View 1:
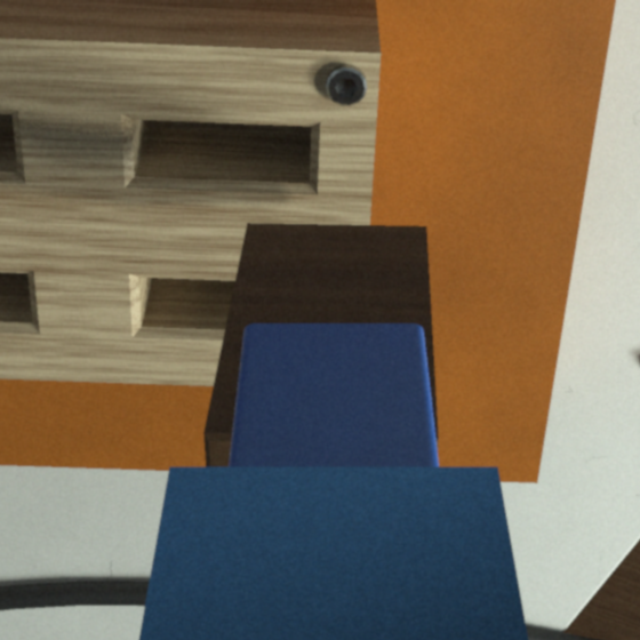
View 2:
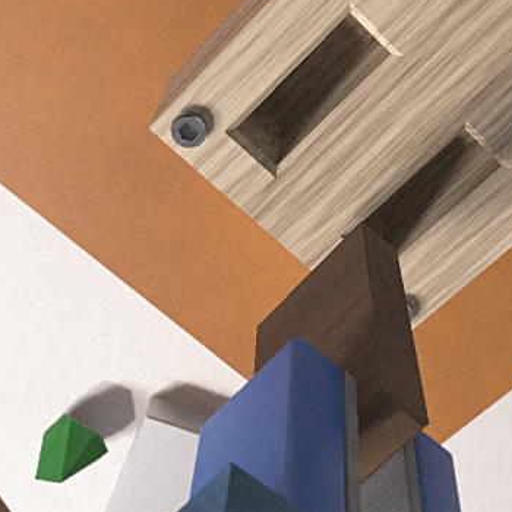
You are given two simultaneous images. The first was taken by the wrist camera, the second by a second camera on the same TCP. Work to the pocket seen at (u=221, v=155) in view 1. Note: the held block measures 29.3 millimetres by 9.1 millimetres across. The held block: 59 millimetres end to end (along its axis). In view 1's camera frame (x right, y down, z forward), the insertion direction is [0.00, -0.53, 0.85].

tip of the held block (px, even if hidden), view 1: (336, 247)
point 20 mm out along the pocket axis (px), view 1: (211, 206)
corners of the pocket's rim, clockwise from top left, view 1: (130, 122), (311, 129), (309, 187), (133, 180)
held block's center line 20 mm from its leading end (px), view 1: (332, 309)
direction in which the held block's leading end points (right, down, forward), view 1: [0.04, -0.53, 0.85]
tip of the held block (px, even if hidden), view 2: (325, 287)
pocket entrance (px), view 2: (425, 202)
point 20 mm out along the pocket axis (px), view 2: (433, 247)
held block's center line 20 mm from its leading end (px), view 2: (328, 339)
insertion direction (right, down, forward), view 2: [0.00, -0.53, 0.85]
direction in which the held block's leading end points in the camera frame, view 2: [-0.03, -0.51, 0.86]
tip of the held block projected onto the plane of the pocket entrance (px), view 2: (325, 245)
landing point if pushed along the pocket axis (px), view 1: (336, 198)
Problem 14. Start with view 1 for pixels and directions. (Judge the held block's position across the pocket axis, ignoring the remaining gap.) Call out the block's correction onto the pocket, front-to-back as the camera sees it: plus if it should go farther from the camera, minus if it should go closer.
-6.3 mm
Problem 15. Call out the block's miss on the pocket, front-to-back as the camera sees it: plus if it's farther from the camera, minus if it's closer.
+6.3 mm
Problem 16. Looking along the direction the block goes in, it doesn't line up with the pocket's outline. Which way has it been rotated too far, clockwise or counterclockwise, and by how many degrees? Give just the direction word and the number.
counterclockwise 2
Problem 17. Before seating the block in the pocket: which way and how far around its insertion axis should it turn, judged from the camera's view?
clockwise 2°
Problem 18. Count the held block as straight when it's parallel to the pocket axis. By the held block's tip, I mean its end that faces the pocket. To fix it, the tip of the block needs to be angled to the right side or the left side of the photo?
It needs to be angled to the left side.
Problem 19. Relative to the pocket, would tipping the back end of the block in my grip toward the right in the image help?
Yes
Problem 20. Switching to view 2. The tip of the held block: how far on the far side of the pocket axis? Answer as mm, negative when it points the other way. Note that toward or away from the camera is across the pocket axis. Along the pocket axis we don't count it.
7.3
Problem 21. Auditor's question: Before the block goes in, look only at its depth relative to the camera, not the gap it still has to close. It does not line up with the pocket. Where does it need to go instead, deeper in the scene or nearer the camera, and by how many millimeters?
Nearer the camera, 7.3 mm
